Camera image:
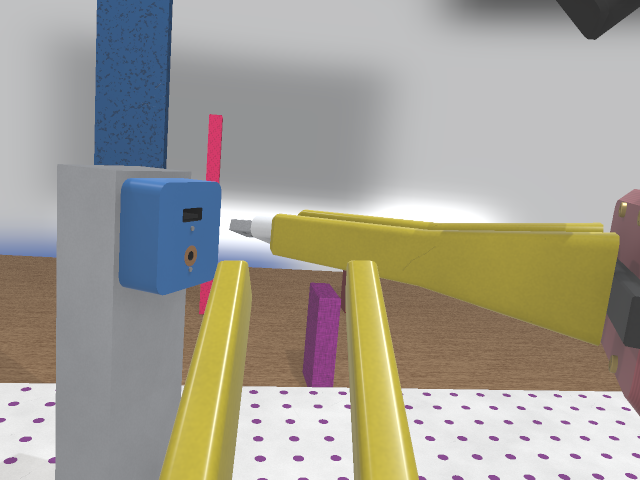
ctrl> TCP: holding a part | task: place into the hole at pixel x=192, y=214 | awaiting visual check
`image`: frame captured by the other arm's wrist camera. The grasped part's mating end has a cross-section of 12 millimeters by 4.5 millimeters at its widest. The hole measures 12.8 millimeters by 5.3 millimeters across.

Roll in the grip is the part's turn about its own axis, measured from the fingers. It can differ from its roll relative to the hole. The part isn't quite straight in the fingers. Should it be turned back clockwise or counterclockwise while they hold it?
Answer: It should be turned back counterclockwise, 19 degrees.
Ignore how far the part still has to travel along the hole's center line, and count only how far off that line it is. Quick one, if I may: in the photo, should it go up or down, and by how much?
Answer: Up, 2.6 mm
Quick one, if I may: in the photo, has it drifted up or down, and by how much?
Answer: Down, 2.6 mm
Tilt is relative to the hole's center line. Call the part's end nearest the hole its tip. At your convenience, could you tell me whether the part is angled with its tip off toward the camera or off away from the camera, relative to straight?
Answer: Away
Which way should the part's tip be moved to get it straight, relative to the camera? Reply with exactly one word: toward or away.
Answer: toward
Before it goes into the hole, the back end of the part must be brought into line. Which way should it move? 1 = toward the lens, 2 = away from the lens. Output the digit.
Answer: 2
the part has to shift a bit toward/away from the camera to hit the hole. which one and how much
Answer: toward, 9.3 mm
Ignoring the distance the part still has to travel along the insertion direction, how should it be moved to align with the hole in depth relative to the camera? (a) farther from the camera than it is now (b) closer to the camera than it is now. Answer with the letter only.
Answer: b
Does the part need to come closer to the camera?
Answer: Yes.
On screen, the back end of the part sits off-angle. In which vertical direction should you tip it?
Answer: Down
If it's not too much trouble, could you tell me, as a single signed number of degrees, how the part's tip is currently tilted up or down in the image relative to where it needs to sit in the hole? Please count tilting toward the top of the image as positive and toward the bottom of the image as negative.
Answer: -3°
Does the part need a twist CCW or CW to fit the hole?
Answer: It needs a 19° twist CCW.
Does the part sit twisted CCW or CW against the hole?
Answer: It sits twisted 19° CW.
